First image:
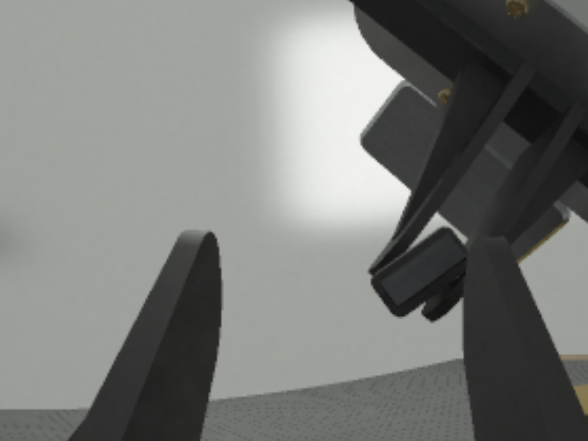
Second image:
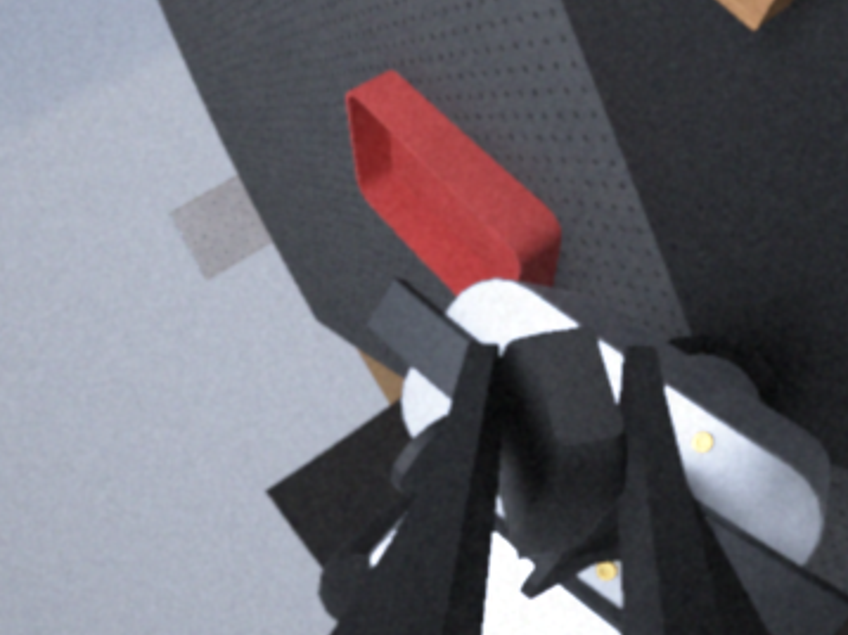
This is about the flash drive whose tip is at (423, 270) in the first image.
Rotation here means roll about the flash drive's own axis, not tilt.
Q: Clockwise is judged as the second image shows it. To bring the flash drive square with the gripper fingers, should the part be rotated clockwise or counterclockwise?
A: Clockwise
